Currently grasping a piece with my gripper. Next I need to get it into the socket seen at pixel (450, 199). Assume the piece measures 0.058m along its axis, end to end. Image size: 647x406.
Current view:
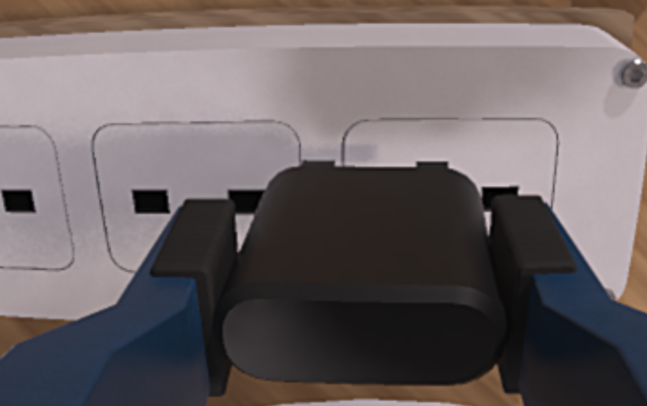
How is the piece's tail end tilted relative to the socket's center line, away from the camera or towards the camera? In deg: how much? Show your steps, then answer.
If it were straight, the piece would be seen about 23° from end-on
It's seen about 23° from end-on
Its tail end leans 23 - 23 = 0°
Answer: 0°
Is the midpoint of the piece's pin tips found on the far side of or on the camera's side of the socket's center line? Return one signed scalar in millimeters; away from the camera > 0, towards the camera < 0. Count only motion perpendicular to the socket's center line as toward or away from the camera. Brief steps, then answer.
Tip at (375, 169), socket at (450, 199)
Gap along the axis ≈ 11.5 mm
Pushed straight in, it lands at (374, 148)
Its miss has a component of 63.9 px towards the camera
Scale that way ≈ 4.28 px/mm
Offset = 63.9 / 4.28 = 14.9 mm
Answer: -14.9
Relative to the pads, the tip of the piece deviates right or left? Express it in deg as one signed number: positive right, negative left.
+3
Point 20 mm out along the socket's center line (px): (461, 243)
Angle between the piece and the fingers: 3°
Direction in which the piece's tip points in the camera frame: [0.08, -0.36, 0.93]
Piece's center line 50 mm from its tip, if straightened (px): (382, 311)
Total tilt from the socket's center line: 3°
